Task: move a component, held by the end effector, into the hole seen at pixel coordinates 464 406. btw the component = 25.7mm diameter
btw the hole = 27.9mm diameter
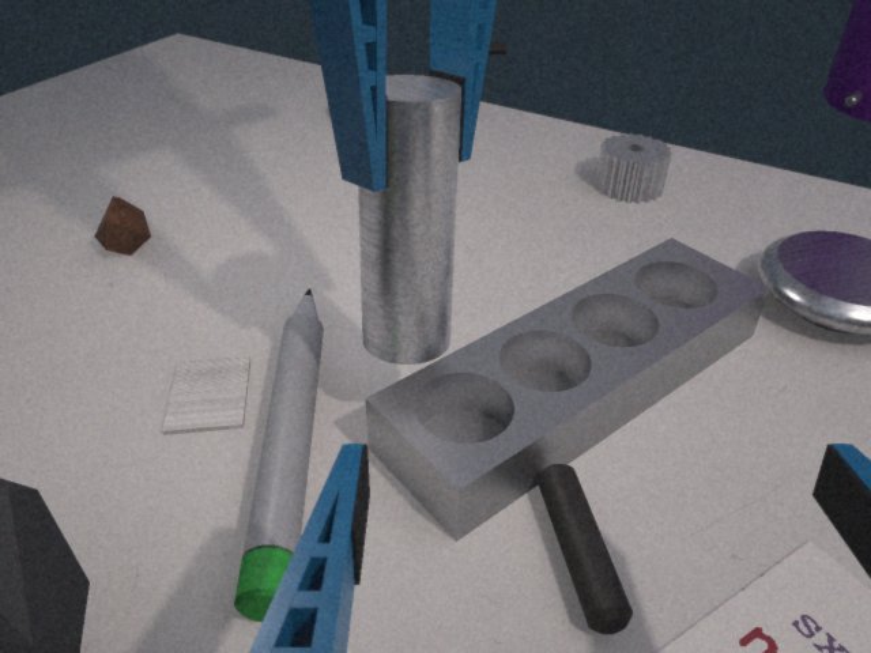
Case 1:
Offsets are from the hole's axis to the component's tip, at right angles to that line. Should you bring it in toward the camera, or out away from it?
In toward the camera

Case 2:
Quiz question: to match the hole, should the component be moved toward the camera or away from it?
Toward it

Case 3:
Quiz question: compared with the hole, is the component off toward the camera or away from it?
Away from it

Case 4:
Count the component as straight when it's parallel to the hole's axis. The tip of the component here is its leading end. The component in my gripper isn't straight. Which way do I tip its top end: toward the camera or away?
Toward the camera.

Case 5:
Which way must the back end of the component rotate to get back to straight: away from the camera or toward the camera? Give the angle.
Toward the camera, 7°

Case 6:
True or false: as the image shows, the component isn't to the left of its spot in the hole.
False

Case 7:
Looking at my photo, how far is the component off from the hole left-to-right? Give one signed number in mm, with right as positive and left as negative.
-16.7 mm

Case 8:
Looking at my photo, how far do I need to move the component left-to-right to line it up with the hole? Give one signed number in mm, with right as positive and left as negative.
+16.7 mm
